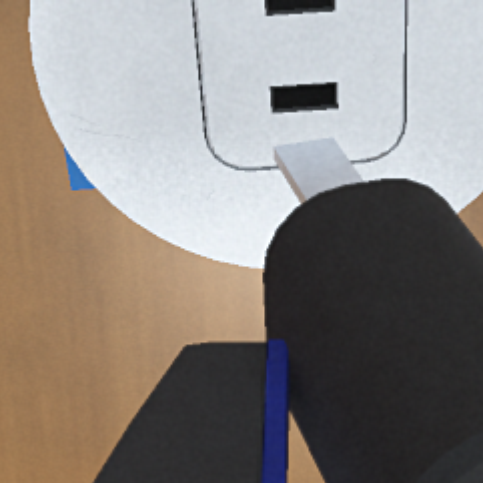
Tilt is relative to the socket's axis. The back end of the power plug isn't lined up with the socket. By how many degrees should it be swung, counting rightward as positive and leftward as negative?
-13°
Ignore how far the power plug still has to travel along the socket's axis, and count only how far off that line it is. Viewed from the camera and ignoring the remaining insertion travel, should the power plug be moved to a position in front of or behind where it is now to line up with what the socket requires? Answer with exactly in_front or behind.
in_front
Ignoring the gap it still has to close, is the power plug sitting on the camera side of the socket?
No
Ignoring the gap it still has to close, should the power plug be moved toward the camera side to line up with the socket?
Yes
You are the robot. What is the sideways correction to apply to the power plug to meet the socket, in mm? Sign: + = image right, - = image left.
+2 mm
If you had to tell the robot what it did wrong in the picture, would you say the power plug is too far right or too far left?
I'd say it's too far left.
